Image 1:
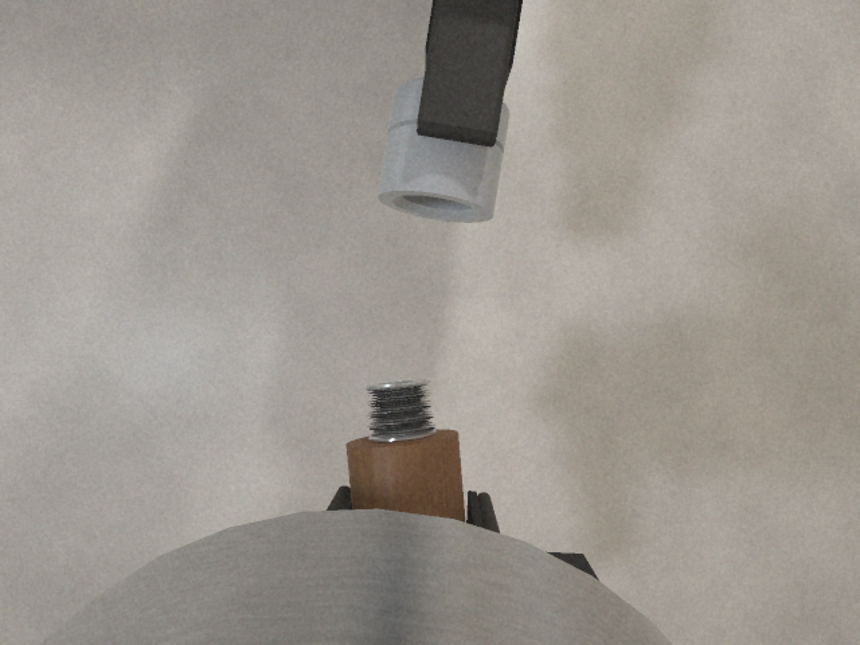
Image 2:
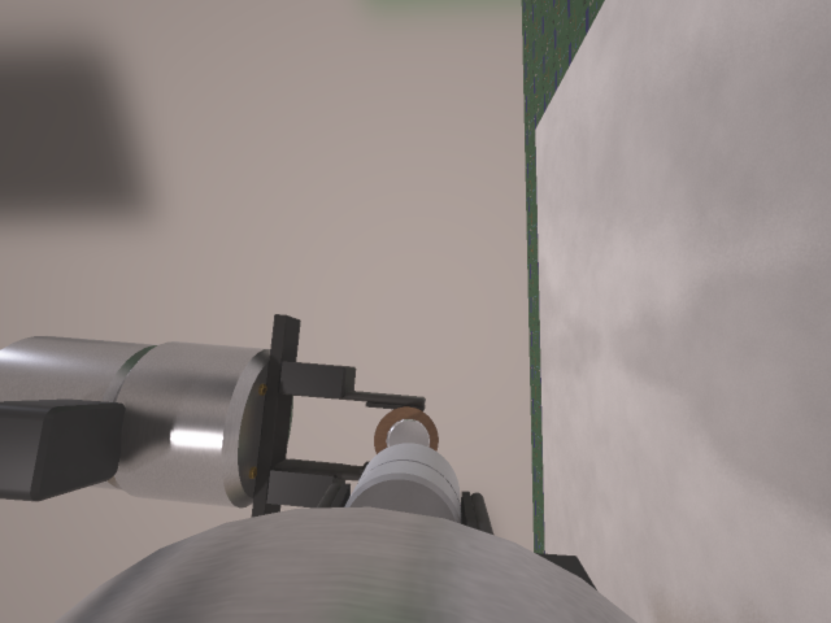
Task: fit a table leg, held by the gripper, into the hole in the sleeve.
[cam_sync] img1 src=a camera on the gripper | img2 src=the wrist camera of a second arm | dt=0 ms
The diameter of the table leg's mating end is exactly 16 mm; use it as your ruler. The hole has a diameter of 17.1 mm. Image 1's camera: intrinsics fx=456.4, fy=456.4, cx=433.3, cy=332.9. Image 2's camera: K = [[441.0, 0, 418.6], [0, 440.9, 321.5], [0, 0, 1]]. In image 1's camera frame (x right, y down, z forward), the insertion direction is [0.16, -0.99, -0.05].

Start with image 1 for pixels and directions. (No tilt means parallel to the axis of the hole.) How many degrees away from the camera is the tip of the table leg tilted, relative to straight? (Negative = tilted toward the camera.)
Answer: 9°
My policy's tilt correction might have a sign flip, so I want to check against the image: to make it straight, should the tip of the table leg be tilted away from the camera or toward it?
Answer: The tip should be tilted toward the camera.
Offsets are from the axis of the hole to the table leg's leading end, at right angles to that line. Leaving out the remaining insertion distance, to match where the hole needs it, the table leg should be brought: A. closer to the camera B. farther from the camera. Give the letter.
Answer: B
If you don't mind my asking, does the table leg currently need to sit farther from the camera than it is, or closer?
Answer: farther
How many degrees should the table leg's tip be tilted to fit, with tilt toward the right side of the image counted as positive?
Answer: 14°
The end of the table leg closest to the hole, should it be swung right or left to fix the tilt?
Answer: It should be swung right.
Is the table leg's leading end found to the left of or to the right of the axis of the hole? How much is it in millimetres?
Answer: 2.5 mm left
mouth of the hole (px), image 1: (435, 208)
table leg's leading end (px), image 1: (397, 381)
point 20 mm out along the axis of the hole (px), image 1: (422, 292)
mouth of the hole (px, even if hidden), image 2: (409, 493)
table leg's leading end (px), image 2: (408, 441)
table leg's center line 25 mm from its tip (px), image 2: (404, 439)
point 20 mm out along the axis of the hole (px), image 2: (414, 468)
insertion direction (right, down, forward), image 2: [-0.07, 0.01, -1.00]
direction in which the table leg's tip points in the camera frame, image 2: [0.09, -0.23, -0.97]
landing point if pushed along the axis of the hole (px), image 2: (395, 483)
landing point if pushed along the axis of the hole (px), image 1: (425, 202)
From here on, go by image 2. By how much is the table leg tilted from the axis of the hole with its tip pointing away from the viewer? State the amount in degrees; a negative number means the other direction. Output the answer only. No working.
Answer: -16
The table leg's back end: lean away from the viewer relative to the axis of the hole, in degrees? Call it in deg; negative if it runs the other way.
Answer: 16
